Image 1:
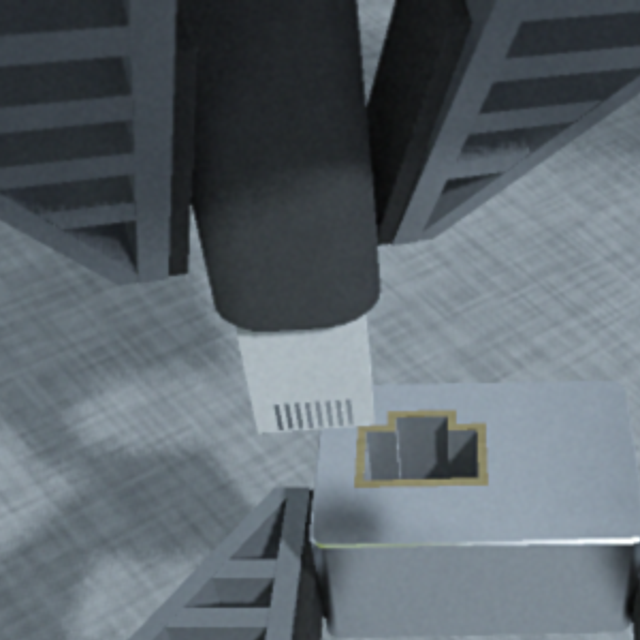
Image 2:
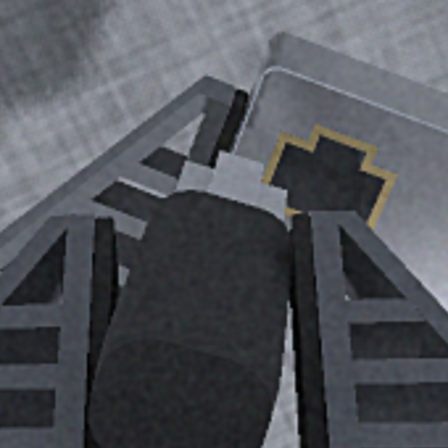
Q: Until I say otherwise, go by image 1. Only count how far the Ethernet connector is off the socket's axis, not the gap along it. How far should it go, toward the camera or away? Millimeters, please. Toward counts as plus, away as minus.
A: -1.0 mm
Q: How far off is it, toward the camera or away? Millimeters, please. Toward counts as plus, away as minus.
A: +1.0 mm
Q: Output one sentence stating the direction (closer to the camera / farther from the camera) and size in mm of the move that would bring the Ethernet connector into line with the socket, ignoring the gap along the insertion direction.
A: Move it 1.0 mm farther from the camera.
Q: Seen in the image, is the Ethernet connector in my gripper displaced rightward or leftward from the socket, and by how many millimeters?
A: Leftward, 10.5 mm
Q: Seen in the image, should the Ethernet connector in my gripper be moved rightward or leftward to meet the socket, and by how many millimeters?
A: Rightward, 10.5 mm
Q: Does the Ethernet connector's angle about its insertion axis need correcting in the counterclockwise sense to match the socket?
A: No.
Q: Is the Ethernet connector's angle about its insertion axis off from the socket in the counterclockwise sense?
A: Yes.
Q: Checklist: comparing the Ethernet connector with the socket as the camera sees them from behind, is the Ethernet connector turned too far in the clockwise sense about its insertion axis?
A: No
